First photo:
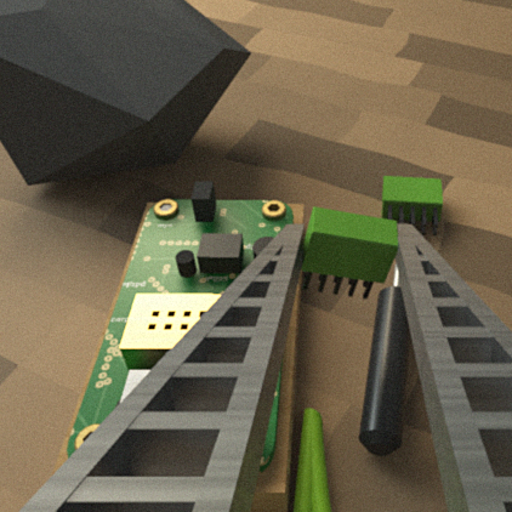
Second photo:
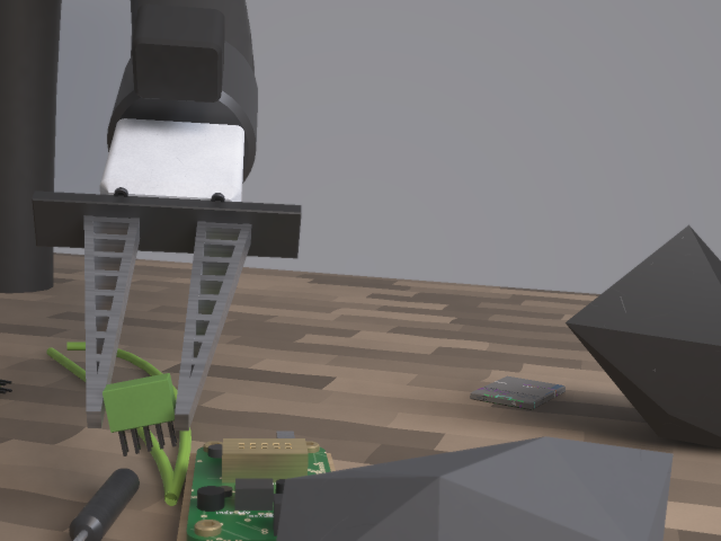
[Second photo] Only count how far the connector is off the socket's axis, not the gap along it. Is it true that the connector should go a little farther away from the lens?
Yes

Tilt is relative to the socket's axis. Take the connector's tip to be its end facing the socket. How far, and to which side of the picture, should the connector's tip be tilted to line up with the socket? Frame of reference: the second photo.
12° to the left

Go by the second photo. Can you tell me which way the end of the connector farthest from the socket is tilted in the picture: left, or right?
Left

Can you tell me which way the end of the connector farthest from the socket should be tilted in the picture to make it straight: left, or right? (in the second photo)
Right

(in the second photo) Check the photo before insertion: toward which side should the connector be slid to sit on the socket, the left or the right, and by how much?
The right, 33.2 mm
